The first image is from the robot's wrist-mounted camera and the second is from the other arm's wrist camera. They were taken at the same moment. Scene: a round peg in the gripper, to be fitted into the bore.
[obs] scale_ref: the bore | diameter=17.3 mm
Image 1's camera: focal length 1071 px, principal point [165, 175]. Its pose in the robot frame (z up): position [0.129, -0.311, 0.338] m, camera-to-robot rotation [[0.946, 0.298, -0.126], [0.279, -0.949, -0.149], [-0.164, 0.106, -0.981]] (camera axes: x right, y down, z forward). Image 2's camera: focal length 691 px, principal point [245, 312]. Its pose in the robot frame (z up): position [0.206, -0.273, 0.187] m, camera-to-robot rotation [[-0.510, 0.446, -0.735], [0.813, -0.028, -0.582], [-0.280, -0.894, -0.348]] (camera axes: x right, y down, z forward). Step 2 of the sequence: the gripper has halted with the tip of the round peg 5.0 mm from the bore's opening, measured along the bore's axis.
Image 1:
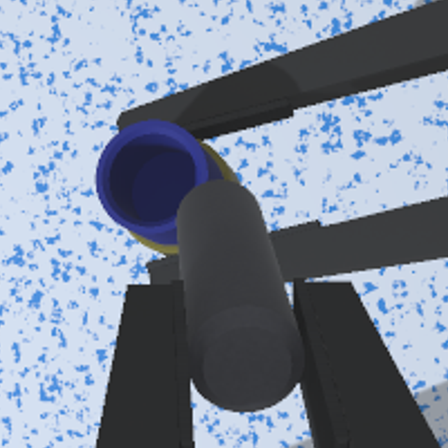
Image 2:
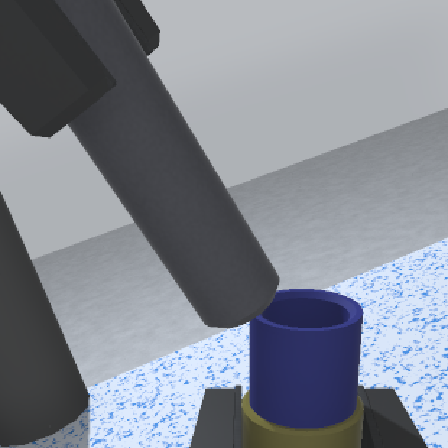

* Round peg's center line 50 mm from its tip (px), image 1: [241, 336]
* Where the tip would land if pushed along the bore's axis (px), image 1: [223, 220]
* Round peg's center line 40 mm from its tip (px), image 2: [117, 107]
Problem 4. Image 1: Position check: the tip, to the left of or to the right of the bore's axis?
Right
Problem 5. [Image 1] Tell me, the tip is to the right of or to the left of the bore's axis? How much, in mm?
Right, 13.9 mm
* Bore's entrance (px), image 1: [151, 176]
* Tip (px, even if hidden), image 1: [218, 217]
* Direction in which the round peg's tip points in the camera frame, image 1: [-0.02, -0.29, 0.96]
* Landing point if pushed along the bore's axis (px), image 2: [246, 332]
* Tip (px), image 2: [246, 306]
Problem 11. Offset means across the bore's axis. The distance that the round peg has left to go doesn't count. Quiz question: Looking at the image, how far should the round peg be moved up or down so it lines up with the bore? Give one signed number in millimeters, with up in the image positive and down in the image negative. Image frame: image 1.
+8.9 mm
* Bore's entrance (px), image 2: [305, 308]
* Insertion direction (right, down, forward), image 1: [0.22, 0.17, 0.96]
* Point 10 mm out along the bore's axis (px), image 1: [138, 167]
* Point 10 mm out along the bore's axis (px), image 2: [307, 259]
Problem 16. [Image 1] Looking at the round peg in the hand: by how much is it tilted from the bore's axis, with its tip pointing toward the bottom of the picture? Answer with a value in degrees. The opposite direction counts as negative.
-27.2
